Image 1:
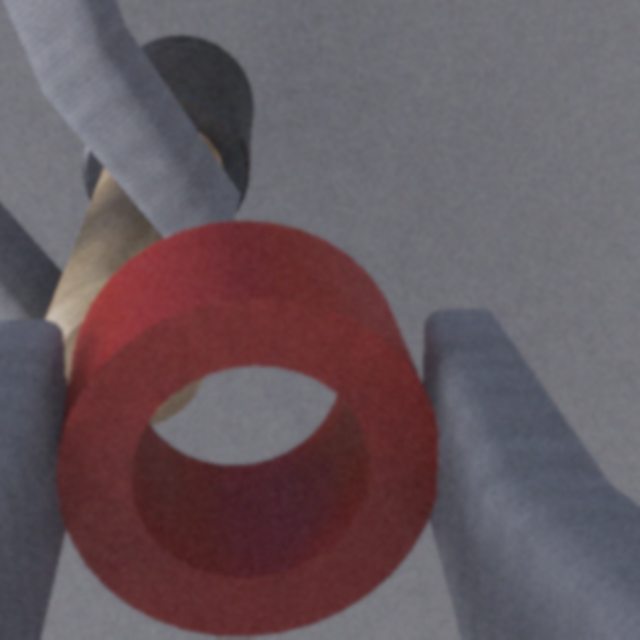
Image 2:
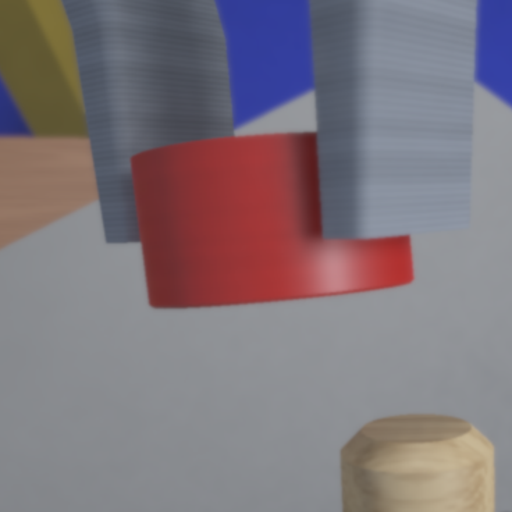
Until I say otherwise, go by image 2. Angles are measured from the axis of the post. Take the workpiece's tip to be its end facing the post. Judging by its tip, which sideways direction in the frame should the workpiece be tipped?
Left
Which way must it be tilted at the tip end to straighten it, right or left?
left
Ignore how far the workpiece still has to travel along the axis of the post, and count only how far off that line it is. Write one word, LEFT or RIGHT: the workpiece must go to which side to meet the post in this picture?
RIGHT
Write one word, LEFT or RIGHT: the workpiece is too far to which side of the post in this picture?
LEFT
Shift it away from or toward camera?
Toward
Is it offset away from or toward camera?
Away
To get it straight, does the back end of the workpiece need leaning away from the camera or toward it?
Toward the camera
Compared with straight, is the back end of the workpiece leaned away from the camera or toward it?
Away from the camera
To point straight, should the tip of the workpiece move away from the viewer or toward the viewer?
away
